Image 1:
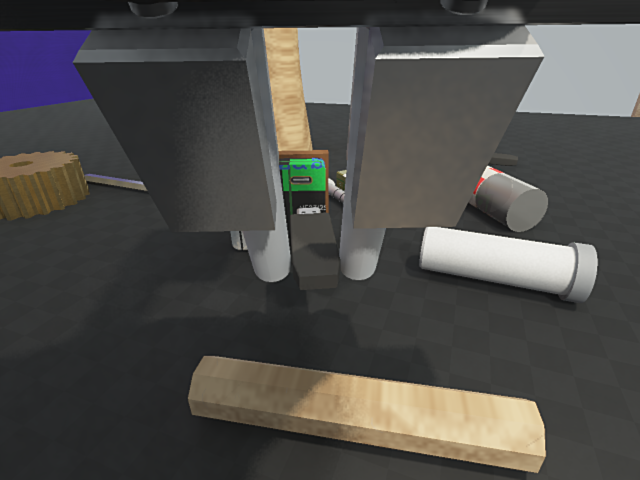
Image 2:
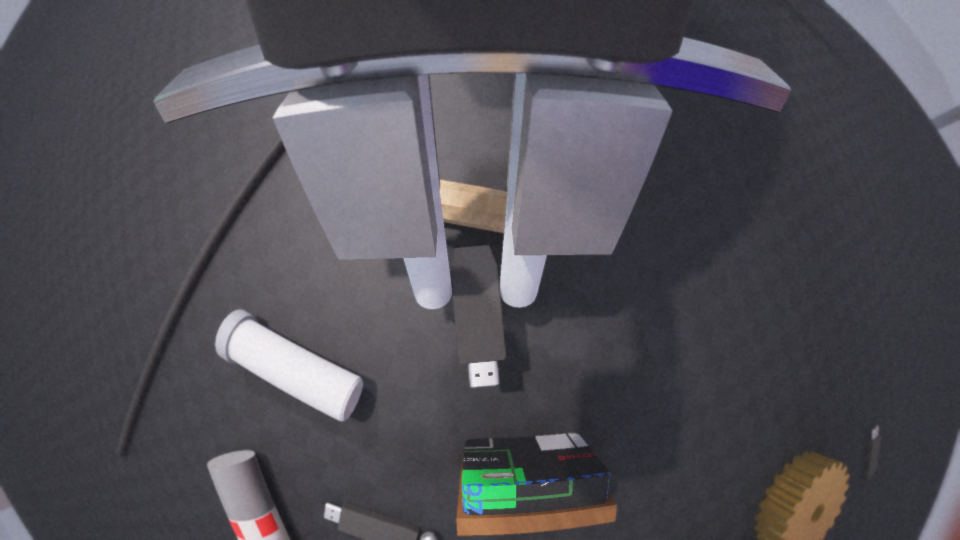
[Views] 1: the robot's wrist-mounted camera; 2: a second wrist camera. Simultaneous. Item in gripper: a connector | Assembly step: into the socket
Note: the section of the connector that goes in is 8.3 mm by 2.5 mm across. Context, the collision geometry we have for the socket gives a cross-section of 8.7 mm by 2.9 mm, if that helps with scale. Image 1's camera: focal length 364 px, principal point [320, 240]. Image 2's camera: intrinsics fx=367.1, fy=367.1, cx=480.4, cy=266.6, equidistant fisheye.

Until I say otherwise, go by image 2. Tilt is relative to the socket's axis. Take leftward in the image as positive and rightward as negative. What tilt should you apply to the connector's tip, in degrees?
4°

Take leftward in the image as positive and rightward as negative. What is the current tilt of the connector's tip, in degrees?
-4°

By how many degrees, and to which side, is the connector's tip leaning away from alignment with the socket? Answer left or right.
4 degrees, right

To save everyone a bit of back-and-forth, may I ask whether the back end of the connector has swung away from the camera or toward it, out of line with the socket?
Away

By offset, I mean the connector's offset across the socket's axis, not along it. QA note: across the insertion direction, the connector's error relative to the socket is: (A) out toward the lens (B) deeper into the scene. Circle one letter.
B

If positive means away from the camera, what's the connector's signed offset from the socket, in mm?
+1.7 mm

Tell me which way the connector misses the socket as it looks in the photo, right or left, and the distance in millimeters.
Left, 3.1 millimeters

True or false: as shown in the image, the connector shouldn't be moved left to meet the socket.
True
